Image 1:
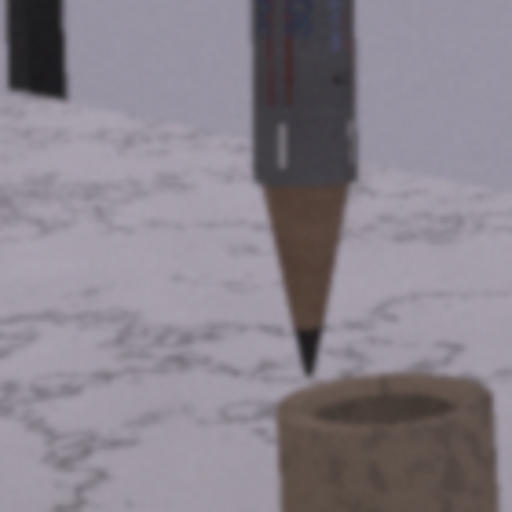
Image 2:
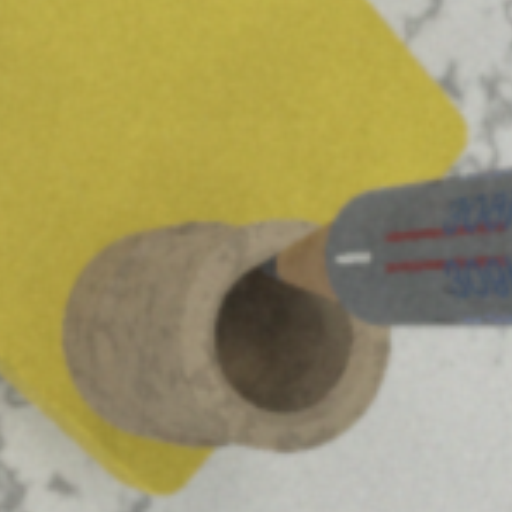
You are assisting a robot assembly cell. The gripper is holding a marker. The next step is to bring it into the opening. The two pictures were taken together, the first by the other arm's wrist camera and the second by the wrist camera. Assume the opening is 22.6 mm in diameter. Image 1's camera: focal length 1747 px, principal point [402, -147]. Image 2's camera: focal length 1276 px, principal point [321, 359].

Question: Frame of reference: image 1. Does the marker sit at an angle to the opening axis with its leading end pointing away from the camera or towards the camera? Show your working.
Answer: If it were straight, the marker would be seen about 76° from end-on
It's seen about 79° from end-on
Its back end leans 79 - 76 = 3° away from the camera, so its leading end points towards the camera
Final answer: towards

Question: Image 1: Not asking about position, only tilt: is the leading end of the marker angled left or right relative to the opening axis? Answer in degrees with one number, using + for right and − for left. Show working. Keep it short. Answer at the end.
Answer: Leading end at [309, 374]
50 mm back along its center line: [303, 50]
If it were straight, that would be at [293, 51]
The difference has a component of 10.0 px right
At about 6.37 px/mm, that's 10.0 / 6.37 = 1.6 mm
Its back end leans asin(1.6 / 50) = 2° that way, so its leading end points left
Final answer: -2
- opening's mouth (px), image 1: [384, 400]
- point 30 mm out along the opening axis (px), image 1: [375, 207]
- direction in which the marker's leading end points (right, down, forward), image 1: [0.02, 0.99, -0.10]
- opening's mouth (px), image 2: [290, 336]
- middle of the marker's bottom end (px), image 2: [266, 266]
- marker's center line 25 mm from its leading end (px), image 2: [363, 259]
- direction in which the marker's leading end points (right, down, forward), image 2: [-0.51, -0.03, 0.86]
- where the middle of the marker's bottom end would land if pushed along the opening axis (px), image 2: [251, 268]
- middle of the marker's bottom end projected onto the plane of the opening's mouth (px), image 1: [310, 407]

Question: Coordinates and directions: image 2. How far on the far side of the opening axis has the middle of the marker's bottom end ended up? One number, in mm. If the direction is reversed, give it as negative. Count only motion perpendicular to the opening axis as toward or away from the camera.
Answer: -5.8
